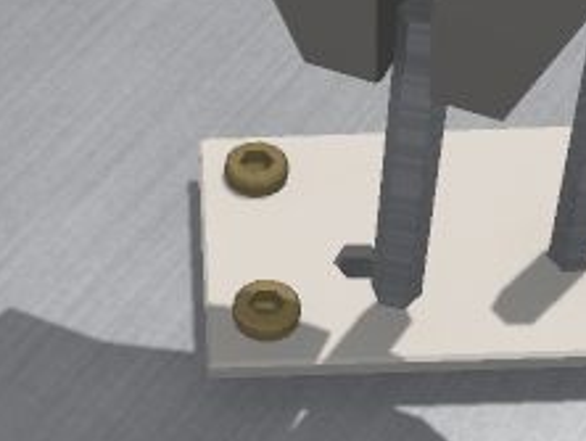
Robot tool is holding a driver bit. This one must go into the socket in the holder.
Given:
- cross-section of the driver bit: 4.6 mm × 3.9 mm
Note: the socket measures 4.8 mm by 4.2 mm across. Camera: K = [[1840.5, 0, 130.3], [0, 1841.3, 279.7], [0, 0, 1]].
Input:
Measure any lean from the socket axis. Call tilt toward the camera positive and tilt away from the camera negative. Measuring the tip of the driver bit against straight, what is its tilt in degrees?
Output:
-5°
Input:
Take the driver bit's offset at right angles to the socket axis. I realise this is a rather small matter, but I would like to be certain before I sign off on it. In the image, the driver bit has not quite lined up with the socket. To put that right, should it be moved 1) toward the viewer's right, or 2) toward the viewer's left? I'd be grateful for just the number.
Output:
2
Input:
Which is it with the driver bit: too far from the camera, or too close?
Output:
Too close to the camera, 6 mm.
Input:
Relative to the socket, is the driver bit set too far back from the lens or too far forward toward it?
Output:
Too far forward toward the lens, 6 mm.
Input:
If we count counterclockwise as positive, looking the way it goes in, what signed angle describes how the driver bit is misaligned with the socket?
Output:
-16°
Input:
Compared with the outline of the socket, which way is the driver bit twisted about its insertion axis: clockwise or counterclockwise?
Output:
It's twisted clockwise.
